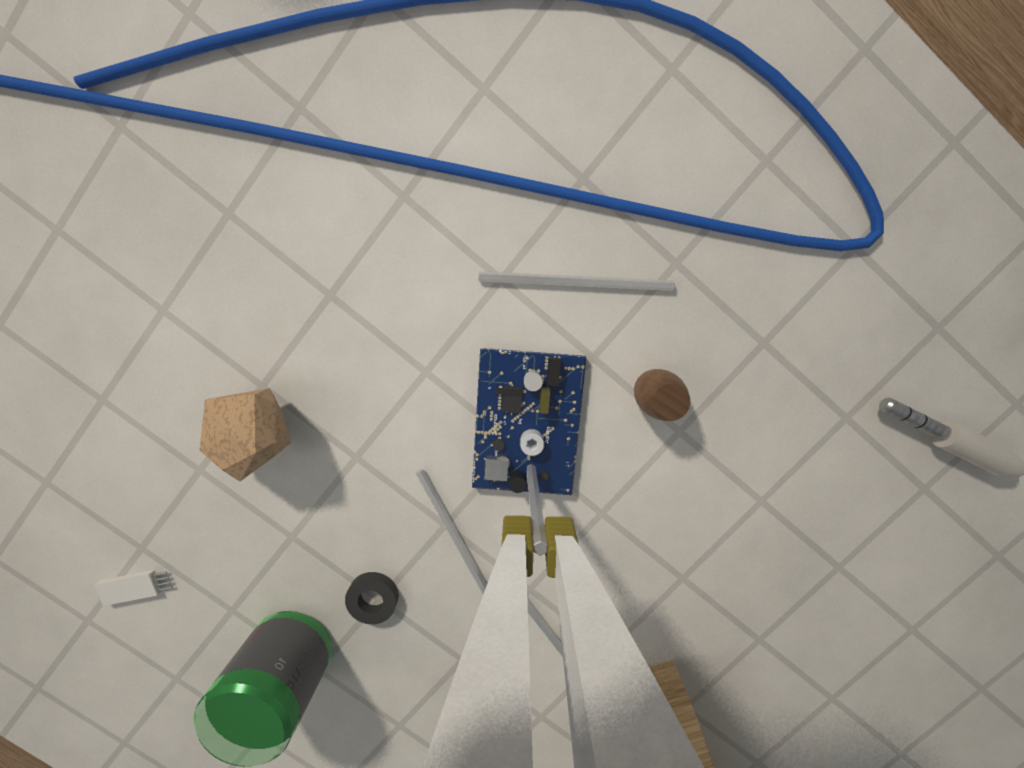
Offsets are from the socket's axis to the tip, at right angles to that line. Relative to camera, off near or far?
Far

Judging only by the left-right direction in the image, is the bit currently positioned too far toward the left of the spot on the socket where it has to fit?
Yes

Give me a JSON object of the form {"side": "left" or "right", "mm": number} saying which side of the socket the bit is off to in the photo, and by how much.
{"side": "left", "mm": 1}

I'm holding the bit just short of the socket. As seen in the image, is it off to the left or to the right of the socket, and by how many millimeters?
To the left, 1 mm

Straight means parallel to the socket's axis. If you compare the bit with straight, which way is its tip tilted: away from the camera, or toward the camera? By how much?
Away from the camera, 7 degrees

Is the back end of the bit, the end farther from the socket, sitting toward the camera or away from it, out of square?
Toward the camera
